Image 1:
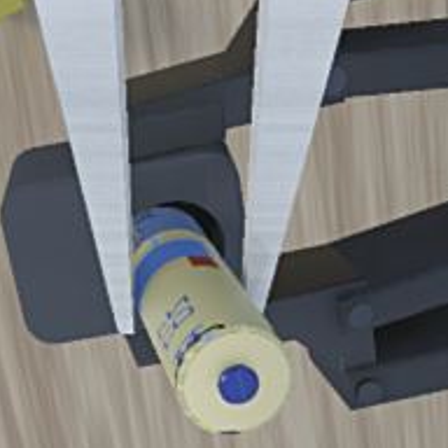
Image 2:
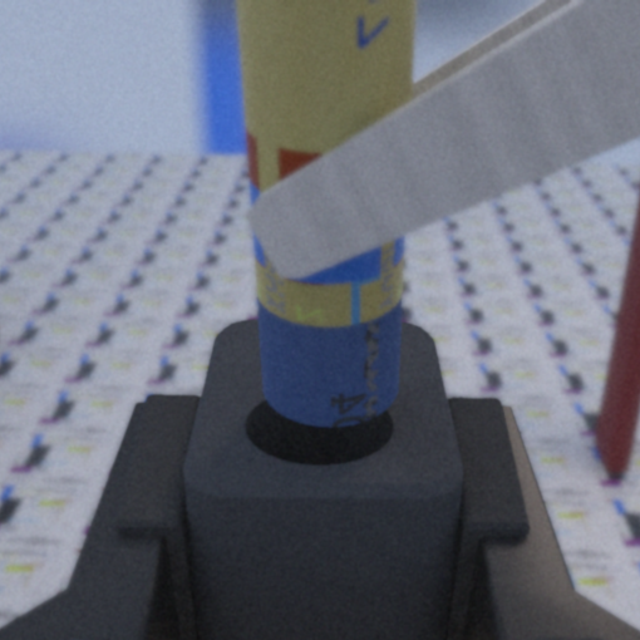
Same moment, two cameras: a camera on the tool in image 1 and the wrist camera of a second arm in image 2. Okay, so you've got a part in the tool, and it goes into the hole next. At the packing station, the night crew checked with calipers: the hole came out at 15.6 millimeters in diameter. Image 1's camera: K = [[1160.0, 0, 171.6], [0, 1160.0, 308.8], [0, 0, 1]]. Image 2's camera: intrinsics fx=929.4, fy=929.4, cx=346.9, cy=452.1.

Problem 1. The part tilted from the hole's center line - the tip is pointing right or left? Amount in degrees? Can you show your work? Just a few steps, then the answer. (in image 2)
Tip at [330, 387]
30 mm back along its center line: [327, 101]
If it were straight, that would be at [334, 87]
The difference has a component of 7.0 px left
At about 11.61 px/mm, that's 7.0 / 11.61 = 0.6 mm
Its rear end leans asin(0.6 / 30) = 1° that way, so its tip points right
=> Right, 1°

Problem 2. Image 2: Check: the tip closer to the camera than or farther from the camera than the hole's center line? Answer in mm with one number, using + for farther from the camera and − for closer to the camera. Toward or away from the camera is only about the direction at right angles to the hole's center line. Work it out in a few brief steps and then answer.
Image 2: tip at [330, 387], hole at [319, 424]
Image 1: tip at [160, 249], hole at [177, 247]
Let g be the gap along the axis, d the offset away from image 2's camera, and s the offset to the right in image 2
s ≈ 1.1 mm
In image 2 it looks 3.9 mm out along the axis: 0.86 g + 0.52 d = 3.9
In image 1 it looks -2.7 mm across the axis (right is positive): -1.0 d + 0.02 s = -2.7
Solving: g = 2.9 mm, d = 2.7 mm
=> 2.7

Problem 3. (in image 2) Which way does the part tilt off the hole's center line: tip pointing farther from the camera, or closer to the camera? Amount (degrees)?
Farther, 8°
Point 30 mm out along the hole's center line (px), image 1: [190, 317]
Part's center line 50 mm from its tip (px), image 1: [237, 382]
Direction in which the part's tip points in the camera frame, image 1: [-0.19, -0.36, 0.91]
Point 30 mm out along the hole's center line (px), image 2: [321, 129]
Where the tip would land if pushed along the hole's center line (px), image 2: [330, 411]
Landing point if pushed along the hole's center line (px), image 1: [159, 243]

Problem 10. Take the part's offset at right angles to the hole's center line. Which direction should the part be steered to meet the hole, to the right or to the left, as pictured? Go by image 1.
It should be steered to the right.

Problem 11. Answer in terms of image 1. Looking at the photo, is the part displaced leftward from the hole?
Yes
